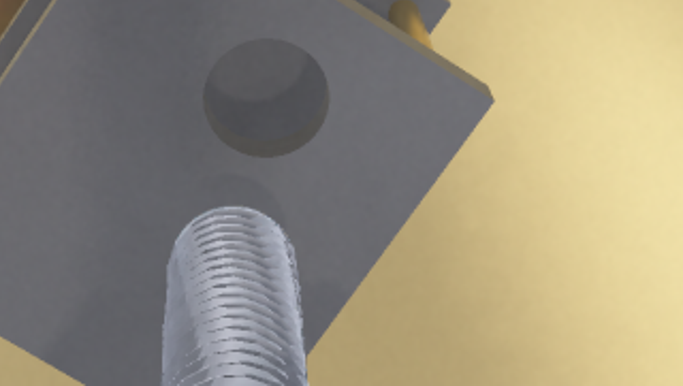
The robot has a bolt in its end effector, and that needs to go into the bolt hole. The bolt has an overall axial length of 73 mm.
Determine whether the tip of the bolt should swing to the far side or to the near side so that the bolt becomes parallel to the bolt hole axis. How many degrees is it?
near side, 2°

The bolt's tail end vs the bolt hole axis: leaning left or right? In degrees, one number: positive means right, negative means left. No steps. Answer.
0

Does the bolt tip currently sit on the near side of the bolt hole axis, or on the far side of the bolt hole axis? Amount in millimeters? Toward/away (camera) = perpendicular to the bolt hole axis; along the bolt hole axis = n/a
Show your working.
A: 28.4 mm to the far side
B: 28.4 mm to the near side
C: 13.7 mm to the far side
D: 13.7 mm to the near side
Tip at [232, 262], bolt hole at [266, 98]
Gap along the axis ≈ 19.8 mm
Pushed straight in, it lands at [231, 195]
Its miss has a component of 95.4 px to the far side
Scale that way ≈ 6.94 px/mm
Offset = 95.4 / 6.94 = 13.7 mm
=> C
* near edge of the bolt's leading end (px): [230, 207]
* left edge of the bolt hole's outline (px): [203, 101]
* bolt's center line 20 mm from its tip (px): [233, 337]
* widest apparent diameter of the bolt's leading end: 117 px
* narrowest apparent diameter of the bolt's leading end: 108 px
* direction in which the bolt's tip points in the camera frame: [-0.04, -0.19, 0.98]
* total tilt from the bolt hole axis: 2°
